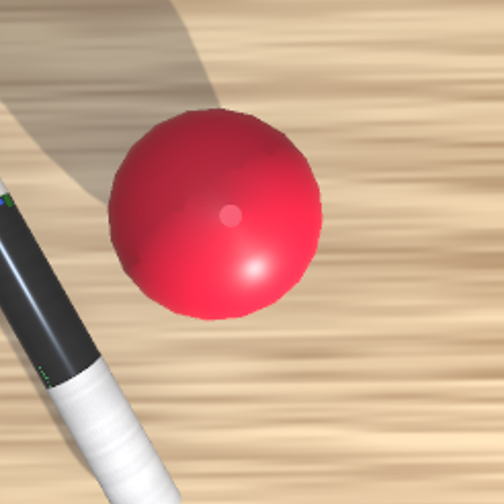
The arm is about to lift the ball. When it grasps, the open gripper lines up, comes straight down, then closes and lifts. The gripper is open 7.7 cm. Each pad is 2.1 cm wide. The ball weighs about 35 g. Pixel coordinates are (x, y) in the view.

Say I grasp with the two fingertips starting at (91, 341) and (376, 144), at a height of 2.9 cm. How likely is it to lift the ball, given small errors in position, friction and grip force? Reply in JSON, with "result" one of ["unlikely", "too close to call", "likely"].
{"result": "likely"}
